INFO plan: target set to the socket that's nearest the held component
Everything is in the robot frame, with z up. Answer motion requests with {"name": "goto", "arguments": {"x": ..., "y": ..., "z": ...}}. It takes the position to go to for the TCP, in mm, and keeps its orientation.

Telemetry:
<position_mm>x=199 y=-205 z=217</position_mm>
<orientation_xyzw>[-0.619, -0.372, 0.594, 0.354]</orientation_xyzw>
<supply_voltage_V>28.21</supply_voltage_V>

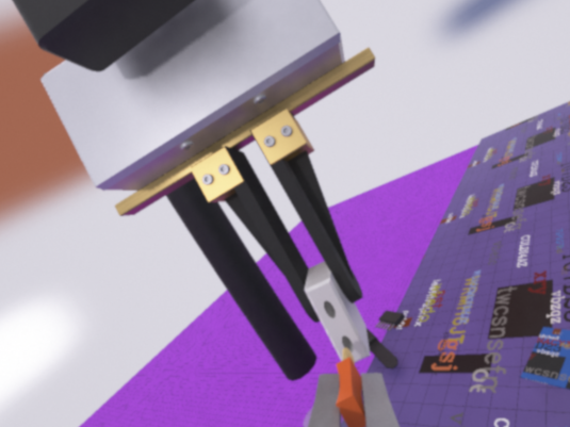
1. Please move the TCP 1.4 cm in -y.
{"name": "goto", "arguments": {"x": 199, "y": -219, "z": 217}}
